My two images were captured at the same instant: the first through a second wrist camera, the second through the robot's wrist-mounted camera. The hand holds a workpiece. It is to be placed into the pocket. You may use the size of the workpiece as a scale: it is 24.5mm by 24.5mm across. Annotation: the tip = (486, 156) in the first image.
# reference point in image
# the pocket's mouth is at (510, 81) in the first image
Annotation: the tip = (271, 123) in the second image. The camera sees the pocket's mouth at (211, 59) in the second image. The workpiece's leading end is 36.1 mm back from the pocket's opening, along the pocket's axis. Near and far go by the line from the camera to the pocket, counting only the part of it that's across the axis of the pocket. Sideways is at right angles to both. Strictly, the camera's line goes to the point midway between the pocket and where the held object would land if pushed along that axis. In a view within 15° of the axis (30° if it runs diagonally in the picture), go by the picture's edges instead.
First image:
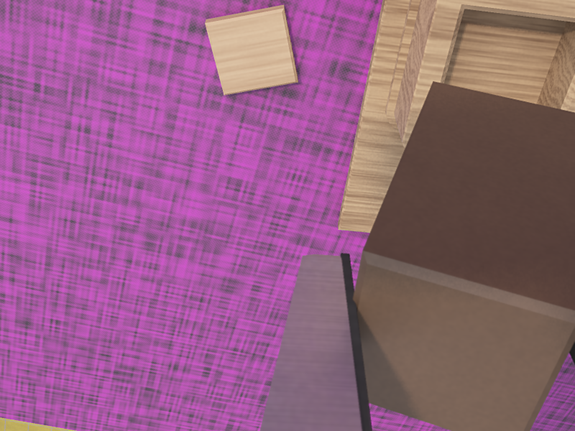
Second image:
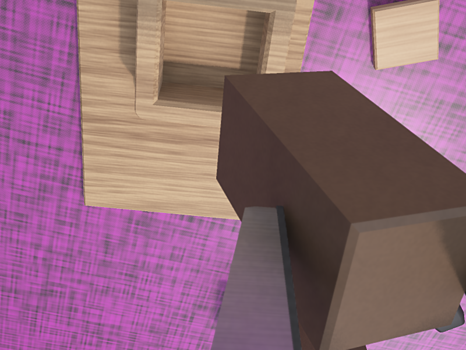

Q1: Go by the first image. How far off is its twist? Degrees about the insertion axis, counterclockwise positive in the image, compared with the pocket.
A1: +2
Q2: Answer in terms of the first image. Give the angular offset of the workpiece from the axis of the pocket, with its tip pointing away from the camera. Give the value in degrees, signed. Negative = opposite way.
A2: 12
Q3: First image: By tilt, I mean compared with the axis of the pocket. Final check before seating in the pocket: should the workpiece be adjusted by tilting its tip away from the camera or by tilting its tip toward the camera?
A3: It should be adjusted by tilting its tip 12° toward the camera.
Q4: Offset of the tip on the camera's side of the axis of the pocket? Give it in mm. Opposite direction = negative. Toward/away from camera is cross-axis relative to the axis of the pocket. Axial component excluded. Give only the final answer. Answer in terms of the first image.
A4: 9
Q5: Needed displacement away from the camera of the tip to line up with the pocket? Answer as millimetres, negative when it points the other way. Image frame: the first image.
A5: 9
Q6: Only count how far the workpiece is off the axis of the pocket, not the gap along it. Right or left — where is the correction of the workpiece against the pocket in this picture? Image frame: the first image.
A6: Right
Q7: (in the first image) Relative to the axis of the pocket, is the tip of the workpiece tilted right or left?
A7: right
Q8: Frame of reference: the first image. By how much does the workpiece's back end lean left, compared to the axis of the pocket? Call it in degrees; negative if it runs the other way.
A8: 15
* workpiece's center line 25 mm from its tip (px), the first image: (470, 234)
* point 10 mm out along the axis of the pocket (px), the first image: (523, 100)
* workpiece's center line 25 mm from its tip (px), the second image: (323, 183)
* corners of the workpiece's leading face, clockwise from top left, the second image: (227, 77), (325, 73), (308, 163), (218, 172)
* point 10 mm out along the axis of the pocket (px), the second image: (209, 73)
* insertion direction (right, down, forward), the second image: [0.00, -0.54, 0.84]
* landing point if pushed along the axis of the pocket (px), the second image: (263, 64)
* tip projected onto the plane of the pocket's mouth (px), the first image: (447, 75)
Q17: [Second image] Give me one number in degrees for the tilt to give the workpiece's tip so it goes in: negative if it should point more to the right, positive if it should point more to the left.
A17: -19°
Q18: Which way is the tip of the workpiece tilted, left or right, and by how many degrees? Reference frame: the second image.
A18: Left, 19 degrees
